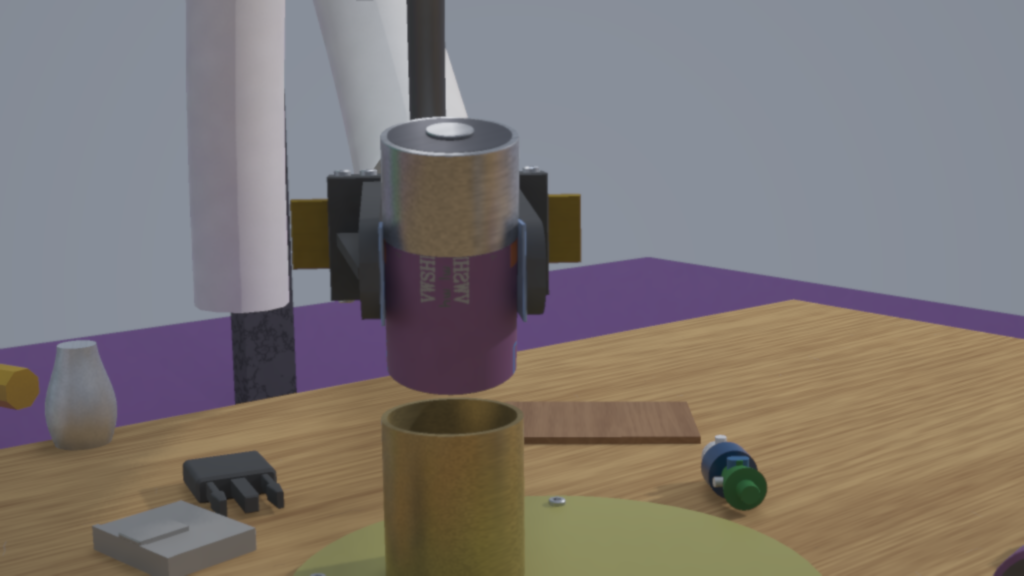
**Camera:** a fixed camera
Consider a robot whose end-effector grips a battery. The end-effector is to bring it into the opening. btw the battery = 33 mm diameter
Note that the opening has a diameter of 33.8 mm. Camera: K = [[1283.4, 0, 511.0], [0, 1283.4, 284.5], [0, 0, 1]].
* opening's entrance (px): (452, 415)
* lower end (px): (451, 366)
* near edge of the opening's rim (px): (452, 434)
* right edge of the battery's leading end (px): (516, 365)
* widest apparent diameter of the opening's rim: 130 px
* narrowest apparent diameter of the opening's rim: 35 px
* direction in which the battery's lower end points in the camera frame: [-0.01, 0.92, 0.38]
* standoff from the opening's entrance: 13.9 mm
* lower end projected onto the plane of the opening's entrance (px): (452, 419)
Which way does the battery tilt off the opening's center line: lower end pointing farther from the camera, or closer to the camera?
farther
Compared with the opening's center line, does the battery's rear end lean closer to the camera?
yes
